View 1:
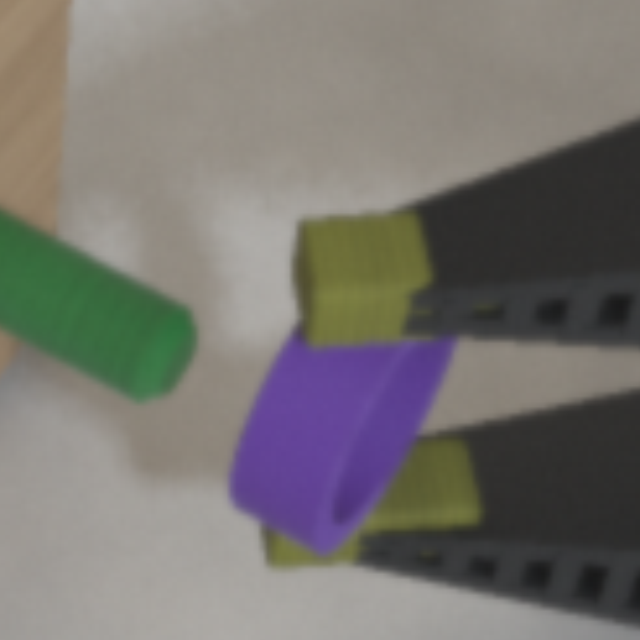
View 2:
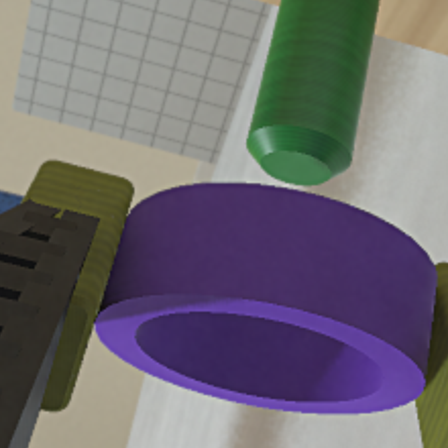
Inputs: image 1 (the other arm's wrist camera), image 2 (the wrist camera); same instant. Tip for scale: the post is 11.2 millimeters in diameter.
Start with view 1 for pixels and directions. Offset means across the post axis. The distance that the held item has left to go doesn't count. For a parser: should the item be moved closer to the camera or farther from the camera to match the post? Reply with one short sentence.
It should be moved closer to the camera.
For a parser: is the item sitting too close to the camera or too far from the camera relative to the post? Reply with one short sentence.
It is too far from the camera.
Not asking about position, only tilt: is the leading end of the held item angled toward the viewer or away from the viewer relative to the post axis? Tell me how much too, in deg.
0 deg
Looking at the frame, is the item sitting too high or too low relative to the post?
Too high
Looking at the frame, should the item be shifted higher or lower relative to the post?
Lower
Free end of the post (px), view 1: [179, 363]
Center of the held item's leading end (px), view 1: [302, 380]
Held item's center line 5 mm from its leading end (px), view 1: [346, 403]
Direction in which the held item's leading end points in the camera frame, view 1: [-0.81, -0.46, 0.36]
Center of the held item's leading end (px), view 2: [281, 255]
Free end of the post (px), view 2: [295, 168]
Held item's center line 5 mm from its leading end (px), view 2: [270, 306]
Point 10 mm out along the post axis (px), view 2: [276, 259]
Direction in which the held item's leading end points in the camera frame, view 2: [0.14, -0.80, 0.59]
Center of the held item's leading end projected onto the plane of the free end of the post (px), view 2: [303, 147]
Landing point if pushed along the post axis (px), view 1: [205, 329]
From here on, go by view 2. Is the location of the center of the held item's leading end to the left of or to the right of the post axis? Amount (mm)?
Right, 0.4 mm
